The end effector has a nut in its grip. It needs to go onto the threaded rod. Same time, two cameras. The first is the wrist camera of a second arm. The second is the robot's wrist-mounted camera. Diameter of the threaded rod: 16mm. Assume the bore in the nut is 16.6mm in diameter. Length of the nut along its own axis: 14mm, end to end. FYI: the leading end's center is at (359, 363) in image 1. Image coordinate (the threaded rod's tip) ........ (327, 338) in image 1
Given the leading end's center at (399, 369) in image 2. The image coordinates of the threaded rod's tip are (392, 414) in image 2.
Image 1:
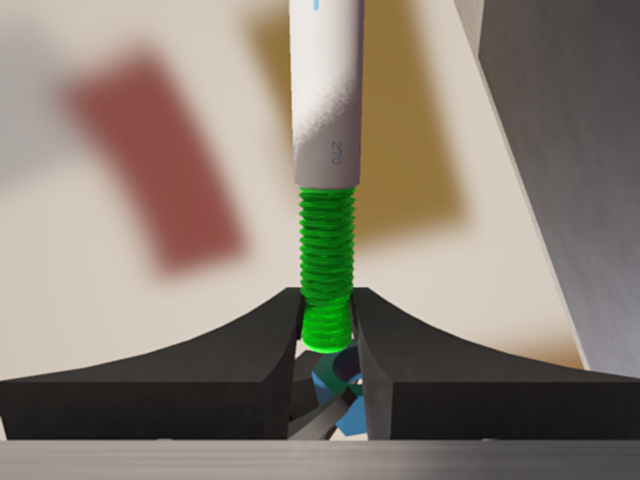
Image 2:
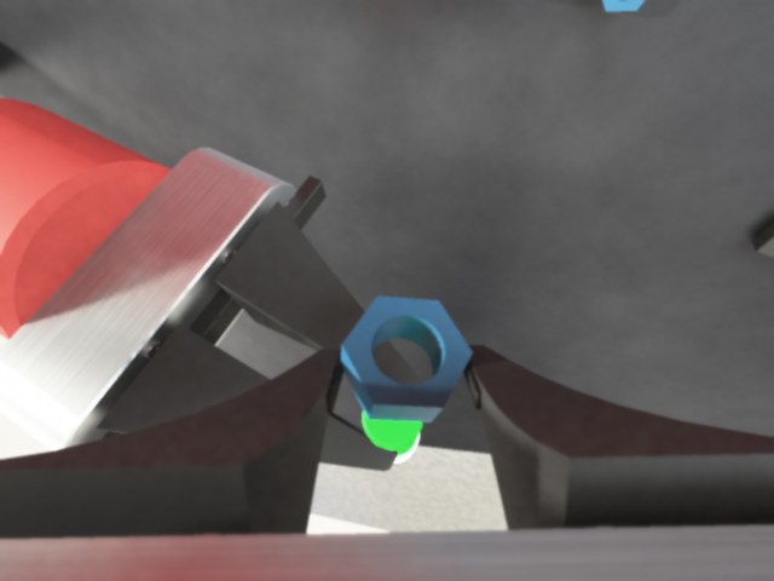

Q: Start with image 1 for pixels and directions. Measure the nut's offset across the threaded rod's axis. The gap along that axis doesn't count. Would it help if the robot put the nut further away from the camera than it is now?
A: Yes

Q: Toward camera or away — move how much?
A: 3 mm away from the camera.

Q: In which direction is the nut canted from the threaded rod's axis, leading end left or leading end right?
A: left

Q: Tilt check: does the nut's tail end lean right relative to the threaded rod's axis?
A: yes

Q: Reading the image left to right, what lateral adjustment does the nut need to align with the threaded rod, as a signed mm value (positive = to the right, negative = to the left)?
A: -10 mm

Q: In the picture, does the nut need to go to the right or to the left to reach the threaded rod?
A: It needs to go to the left.
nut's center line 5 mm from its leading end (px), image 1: (361, 376)
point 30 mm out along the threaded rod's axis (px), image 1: (327, 417)
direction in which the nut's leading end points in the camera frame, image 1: [-0.17, -0.92, -0.34]
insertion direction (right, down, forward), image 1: [0.00, -0.96, -0.28]
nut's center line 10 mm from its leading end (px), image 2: (405, 354)
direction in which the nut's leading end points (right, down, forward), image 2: [-0.13, 0.51, 0.85]
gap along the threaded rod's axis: 6 mm
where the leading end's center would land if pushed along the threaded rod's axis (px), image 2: (399, 374)
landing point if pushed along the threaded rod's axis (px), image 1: (359, 345)

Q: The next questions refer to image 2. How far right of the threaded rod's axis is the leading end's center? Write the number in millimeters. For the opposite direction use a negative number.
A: +2
